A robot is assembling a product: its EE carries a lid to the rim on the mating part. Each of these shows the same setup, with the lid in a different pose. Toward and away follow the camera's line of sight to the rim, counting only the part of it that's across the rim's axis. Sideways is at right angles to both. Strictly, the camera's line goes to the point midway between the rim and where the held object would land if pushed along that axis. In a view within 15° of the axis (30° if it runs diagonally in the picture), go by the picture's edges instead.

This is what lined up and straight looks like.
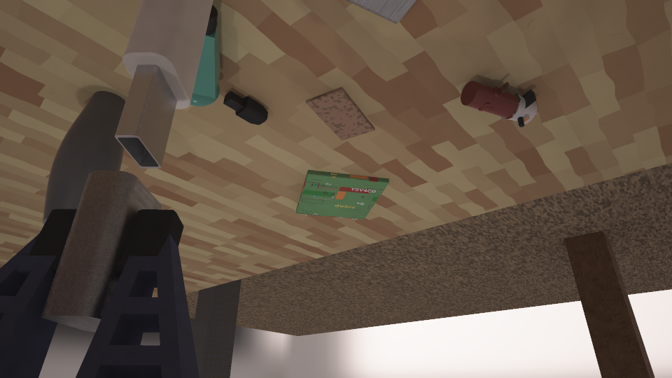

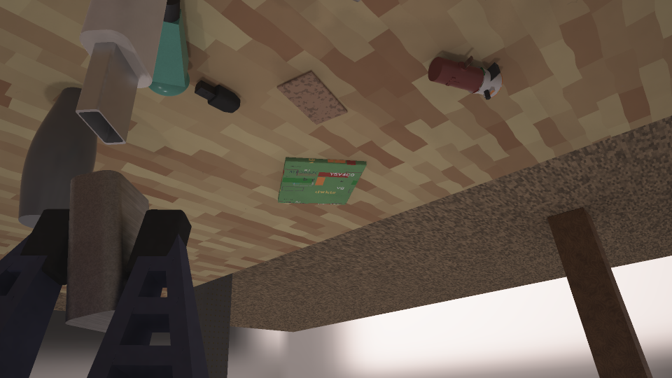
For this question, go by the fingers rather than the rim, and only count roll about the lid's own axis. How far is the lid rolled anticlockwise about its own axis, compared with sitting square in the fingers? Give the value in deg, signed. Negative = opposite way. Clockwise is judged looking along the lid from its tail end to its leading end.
0

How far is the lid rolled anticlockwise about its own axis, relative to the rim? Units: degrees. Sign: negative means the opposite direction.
0

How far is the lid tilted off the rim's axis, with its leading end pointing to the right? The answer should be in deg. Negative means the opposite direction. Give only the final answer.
-10

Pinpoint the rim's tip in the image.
(102, 128)
